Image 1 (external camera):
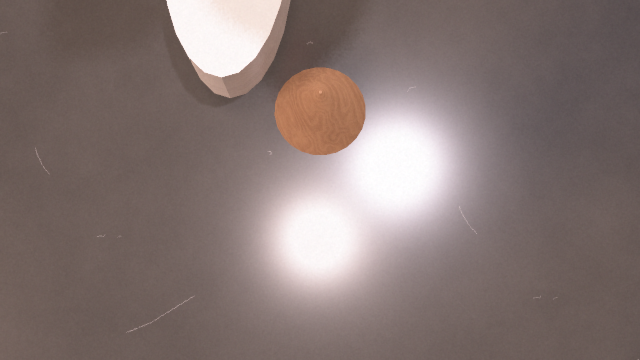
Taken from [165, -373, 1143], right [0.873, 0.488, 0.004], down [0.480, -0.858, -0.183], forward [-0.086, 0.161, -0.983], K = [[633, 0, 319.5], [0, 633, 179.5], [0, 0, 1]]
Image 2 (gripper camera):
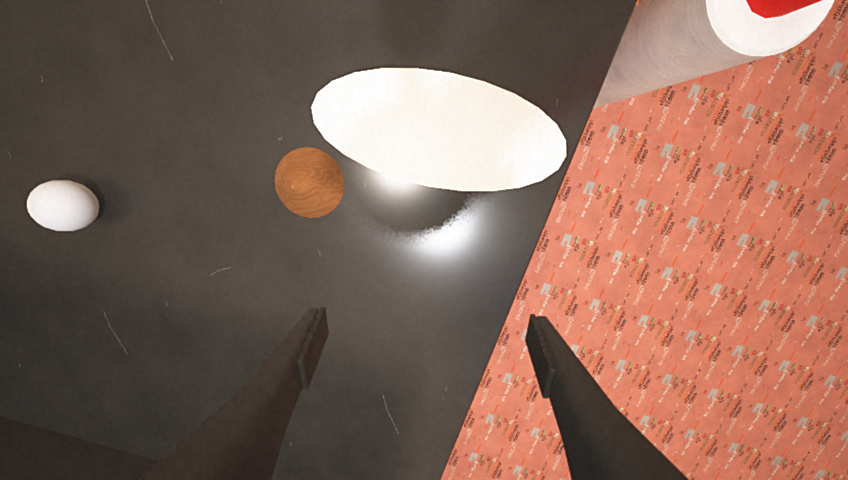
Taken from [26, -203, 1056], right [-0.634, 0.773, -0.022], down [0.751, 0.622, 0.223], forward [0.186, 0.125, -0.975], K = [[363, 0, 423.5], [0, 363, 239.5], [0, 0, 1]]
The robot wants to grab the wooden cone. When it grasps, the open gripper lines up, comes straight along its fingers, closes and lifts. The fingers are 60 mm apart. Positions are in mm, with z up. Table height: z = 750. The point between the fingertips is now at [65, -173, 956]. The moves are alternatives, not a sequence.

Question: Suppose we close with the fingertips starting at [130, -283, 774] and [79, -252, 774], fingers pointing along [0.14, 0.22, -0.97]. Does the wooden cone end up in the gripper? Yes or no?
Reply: No

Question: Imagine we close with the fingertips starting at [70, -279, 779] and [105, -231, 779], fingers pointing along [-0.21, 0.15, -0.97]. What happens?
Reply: The fingers miss it, and close on air.
